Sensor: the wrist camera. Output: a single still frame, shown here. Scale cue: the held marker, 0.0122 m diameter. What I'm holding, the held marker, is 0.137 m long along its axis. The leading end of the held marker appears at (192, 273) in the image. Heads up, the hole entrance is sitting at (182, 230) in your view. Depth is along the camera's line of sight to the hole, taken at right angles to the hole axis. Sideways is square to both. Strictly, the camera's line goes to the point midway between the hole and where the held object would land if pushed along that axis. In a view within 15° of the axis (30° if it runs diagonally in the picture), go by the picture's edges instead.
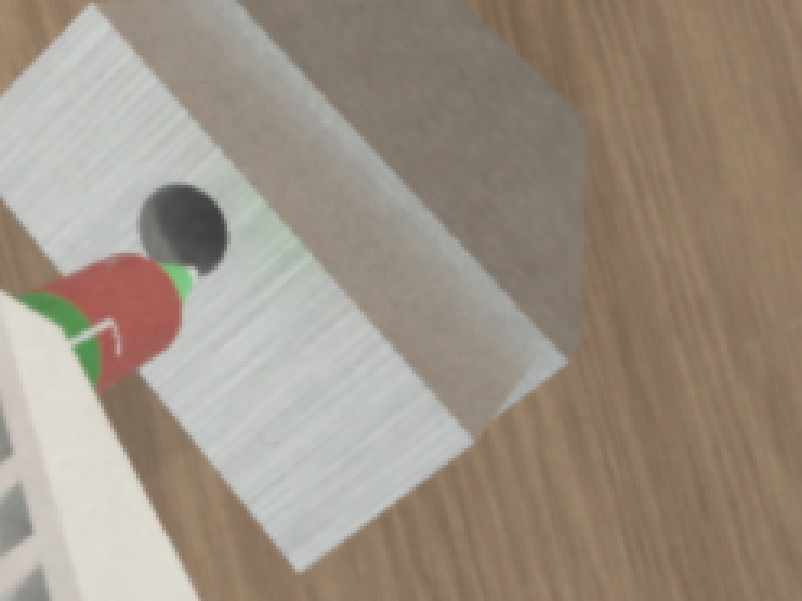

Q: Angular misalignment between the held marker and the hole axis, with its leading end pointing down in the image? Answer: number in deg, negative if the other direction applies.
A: 0
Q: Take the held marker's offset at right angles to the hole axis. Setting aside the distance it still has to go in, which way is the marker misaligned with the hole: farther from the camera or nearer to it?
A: Nearer
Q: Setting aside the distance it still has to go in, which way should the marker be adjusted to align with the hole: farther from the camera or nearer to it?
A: Farther
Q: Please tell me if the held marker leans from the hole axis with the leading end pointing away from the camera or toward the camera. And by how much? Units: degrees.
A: Away, 4 deg
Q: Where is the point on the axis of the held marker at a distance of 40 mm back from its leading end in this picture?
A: (74, 337)
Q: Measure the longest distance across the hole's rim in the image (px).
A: 99 px
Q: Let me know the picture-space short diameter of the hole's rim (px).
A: 86 px
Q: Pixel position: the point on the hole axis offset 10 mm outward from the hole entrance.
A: (153, 245)
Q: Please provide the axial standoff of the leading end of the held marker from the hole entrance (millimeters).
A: 6.9 mm
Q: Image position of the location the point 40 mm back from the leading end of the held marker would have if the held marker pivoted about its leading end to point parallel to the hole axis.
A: (54, 350)
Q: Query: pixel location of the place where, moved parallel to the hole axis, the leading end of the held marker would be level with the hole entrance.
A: (212, 262)
